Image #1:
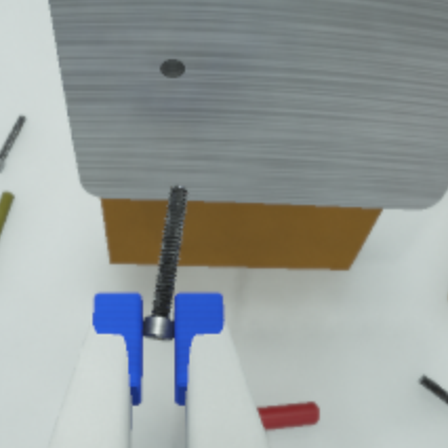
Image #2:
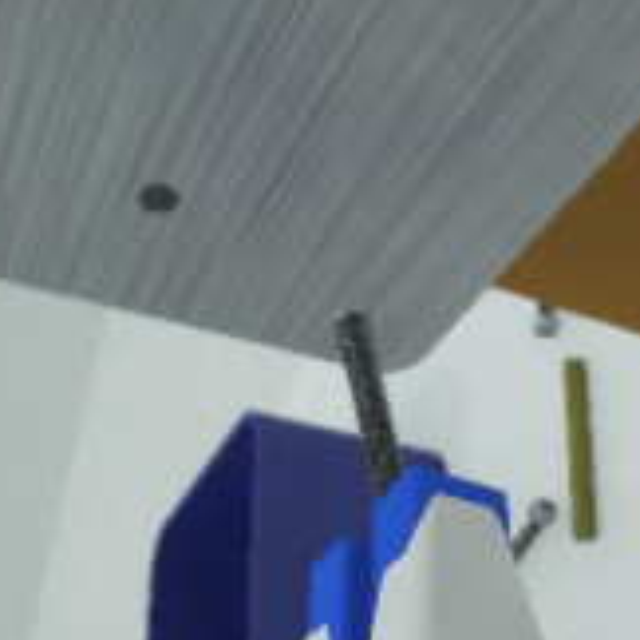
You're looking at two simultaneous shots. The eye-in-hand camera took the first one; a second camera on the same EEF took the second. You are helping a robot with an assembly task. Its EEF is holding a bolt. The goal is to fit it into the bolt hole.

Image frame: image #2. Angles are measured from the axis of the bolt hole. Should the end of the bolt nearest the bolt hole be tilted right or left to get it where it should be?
right

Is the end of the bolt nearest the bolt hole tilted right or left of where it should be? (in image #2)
left

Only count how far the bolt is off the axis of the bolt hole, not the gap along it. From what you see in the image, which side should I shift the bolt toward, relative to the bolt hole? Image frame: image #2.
The left

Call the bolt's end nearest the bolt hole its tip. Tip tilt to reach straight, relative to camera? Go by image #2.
12° away from the camera.

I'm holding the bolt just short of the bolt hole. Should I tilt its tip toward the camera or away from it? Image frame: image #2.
Away from the camera.

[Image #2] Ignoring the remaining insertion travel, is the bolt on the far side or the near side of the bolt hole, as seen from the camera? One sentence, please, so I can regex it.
It is on the far side.
